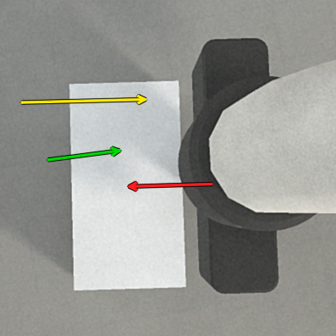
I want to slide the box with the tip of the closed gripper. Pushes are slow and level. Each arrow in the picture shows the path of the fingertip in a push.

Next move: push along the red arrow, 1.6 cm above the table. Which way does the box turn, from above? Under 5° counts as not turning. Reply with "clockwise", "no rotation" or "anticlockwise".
no rotation
